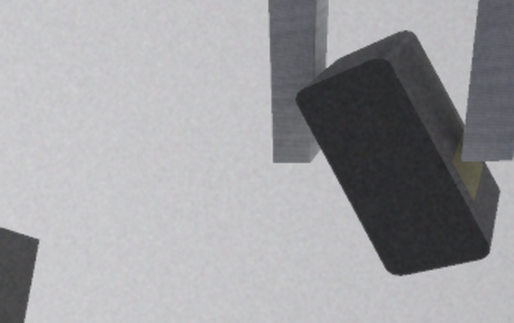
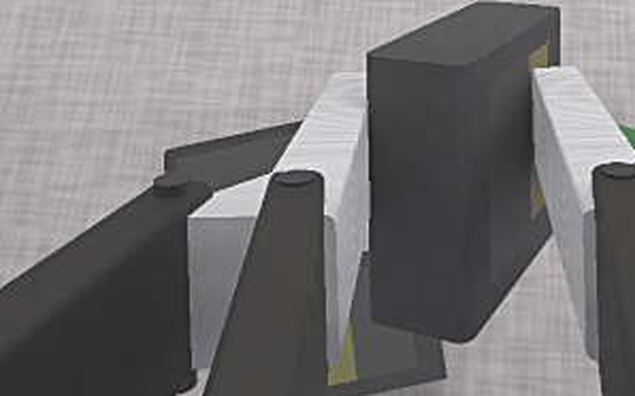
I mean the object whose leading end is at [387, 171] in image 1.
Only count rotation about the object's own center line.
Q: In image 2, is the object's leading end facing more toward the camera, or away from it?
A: Away
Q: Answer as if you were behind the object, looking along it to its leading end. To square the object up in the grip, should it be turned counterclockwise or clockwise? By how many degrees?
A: 24 degrees counterclockwise
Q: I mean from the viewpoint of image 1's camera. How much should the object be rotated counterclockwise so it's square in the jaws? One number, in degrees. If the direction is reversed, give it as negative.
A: -24
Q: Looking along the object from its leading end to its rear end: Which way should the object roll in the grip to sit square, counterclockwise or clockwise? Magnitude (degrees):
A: 24 degrees clockwise
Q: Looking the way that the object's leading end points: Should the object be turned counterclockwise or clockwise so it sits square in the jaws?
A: Counterclockwise
